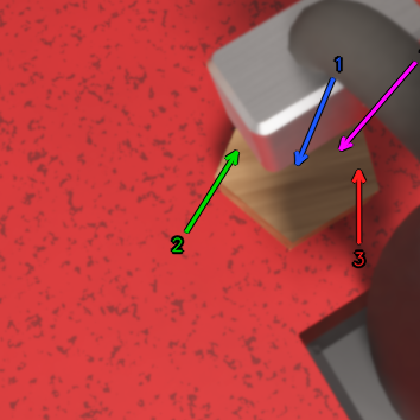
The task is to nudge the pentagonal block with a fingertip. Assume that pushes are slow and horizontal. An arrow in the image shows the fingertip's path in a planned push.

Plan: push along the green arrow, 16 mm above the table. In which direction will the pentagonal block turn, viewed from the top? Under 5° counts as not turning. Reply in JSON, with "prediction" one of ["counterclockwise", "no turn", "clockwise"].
{"prediction": "clockwise"}

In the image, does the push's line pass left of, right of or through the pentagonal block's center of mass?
Left of it

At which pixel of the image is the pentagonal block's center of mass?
(296, 167)

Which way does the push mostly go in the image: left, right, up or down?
up
